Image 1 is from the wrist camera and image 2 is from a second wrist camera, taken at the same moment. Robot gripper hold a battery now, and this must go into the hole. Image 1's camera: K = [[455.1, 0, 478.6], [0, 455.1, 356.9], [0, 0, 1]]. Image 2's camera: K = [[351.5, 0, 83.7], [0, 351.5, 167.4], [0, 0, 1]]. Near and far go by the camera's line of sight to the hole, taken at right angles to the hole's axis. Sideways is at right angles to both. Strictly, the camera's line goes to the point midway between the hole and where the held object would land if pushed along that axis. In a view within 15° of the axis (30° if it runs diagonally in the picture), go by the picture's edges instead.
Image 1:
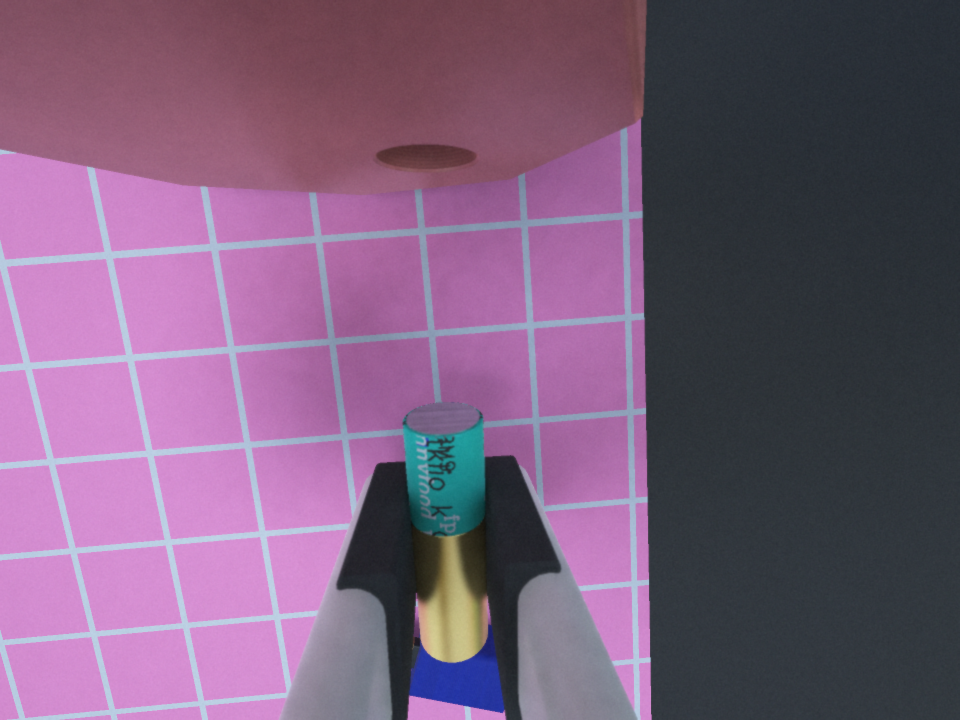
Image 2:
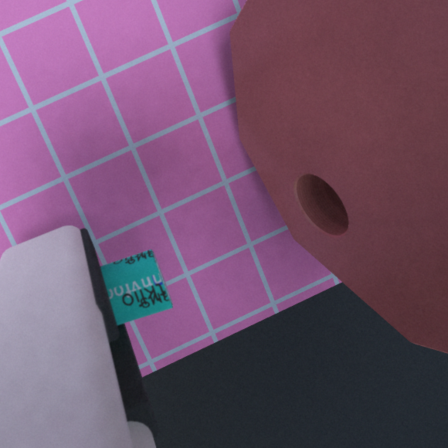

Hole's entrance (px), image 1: [427, 160]
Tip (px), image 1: [443, 416]
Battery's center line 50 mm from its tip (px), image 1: [454, 631]
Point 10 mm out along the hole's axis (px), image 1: [429, 222]
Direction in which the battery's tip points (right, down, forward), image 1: [-0.02, -0.95, -0.31]
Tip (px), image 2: [163, 277]
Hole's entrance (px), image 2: [318, 205]
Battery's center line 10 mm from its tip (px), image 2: [124, 289]
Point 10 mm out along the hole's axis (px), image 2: [282, 220]
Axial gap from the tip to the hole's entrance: 43.4 mm
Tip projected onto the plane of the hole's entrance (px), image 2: [325, 210]
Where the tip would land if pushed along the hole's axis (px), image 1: [432, 157]
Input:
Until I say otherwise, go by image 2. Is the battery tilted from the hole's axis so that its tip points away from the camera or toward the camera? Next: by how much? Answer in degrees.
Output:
Toward, 8°
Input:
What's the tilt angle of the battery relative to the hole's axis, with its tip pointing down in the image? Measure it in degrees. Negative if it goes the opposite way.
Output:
4
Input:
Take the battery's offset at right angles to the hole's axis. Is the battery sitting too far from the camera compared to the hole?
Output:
No
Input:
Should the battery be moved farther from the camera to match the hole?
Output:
Yes
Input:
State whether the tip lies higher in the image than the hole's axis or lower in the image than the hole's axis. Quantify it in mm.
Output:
Lower, 1.8 mm
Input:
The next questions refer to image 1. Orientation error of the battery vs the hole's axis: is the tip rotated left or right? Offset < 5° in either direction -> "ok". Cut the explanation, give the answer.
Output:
ok
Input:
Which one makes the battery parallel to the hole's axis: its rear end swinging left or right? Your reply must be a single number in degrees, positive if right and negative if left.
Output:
-1
